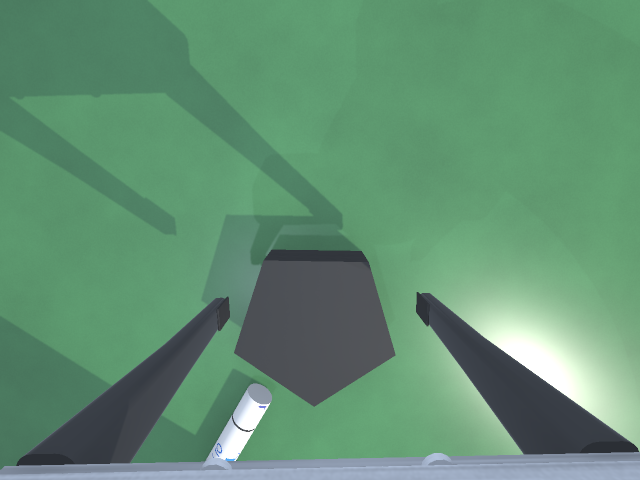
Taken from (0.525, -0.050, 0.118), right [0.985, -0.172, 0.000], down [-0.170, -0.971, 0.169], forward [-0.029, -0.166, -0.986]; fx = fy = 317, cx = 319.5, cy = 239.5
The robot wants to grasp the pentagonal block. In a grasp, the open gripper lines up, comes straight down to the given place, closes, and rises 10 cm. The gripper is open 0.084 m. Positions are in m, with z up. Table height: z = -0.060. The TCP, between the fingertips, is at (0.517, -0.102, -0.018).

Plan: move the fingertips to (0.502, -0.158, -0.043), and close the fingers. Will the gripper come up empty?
Yes

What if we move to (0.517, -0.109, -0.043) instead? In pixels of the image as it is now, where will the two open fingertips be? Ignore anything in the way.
(245, 300) and (403, 296)

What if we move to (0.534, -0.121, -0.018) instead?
(274, 340) and (457, 336)

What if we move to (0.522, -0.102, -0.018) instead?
(240, 304) and (427, 300)

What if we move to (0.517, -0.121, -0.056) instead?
(255, 313) and (400, 309)

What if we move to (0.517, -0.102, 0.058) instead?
(131, 438) and (521, 429)

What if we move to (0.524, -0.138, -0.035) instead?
(266, 356) and (427, 352)
